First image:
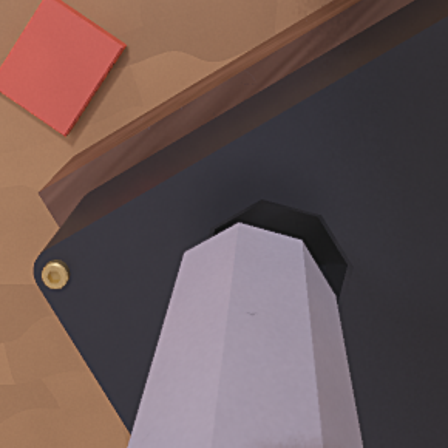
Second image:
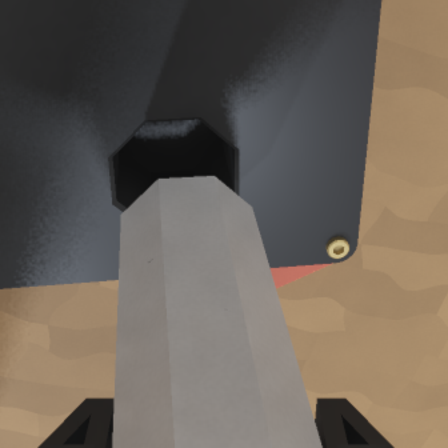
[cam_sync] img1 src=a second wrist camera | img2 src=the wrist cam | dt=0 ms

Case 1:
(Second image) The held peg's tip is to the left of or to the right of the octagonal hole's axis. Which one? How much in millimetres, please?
1 mm right

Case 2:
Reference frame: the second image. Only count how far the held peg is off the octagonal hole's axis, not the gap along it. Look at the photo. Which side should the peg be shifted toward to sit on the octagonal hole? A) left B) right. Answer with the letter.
A

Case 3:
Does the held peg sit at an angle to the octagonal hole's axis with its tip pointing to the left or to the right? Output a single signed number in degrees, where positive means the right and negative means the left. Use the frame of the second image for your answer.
0.0

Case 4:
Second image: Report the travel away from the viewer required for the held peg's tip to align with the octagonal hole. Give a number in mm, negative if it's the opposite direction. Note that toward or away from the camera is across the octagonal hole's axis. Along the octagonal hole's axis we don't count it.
-5
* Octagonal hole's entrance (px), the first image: (274, 275)
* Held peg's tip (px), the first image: (251, 303)
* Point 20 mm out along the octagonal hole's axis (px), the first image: (274, 339)
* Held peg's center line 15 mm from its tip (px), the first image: (248, 361)
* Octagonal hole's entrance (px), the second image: (175, 177)
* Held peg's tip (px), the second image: (187, 233)
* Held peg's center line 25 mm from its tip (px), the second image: (197, 310)
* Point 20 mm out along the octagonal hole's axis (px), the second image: (180, 224)
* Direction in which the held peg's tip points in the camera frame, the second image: [-0.11, -0.43, 0.90]
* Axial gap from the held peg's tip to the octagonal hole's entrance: 16 mm
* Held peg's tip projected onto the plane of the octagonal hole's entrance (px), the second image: (183, 196)
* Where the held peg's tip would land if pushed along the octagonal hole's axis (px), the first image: (254, 258)

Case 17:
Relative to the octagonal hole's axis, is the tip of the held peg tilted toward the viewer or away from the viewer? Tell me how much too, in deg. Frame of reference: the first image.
0.0 degrees
